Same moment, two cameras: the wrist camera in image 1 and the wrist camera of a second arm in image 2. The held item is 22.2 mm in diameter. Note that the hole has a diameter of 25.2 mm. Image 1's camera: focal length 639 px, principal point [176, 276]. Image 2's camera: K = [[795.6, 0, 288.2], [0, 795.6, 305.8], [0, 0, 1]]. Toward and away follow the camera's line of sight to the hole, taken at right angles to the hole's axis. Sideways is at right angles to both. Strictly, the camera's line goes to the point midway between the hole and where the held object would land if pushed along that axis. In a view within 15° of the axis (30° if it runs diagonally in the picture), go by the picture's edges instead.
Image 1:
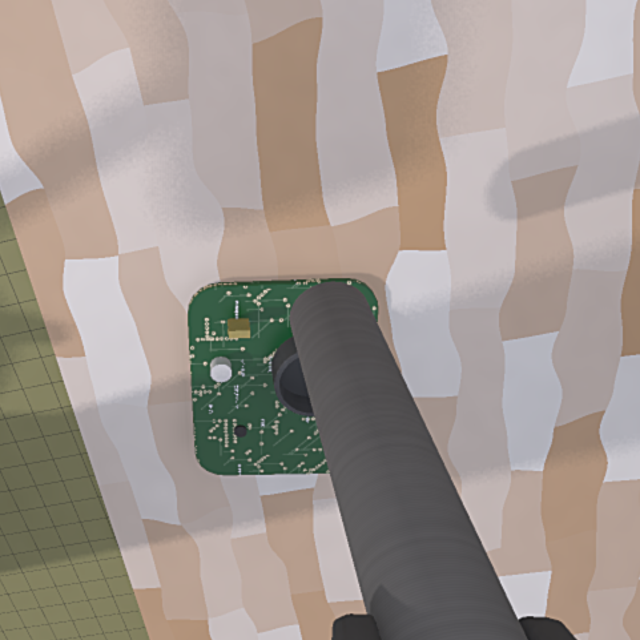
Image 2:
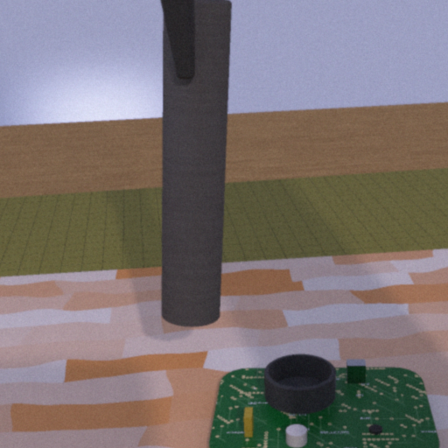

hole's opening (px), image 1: [315, 383]
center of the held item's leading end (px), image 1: [329, 315]
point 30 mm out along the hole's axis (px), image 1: [332, 441]
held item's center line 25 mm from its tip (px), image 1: [349, 371]
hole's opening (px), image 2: [299, 370]
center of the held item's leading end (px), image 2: [190, 314]
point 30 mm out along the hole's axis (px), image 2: [299, 302]
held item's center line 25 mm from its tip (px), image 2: [192, 252]
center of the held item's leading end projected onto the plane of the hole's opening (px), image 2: [195, 373]
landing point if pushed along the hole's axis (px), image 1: [314, 275]
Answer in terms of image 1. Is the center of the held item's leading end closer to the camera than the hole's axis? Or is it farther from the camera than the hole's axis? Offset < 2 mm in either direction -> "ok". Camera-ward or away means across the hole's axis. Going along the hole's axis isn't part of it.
closer
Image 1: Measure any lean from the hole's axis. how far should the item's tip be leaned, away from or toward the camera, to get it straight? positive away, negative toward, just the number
+5°
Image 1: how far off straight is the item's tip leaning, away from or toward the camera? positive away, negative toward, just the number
-5°
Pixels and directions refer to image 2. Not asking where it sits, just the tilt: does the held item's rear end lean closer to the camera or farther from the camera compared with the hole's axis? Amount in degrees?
1° farther
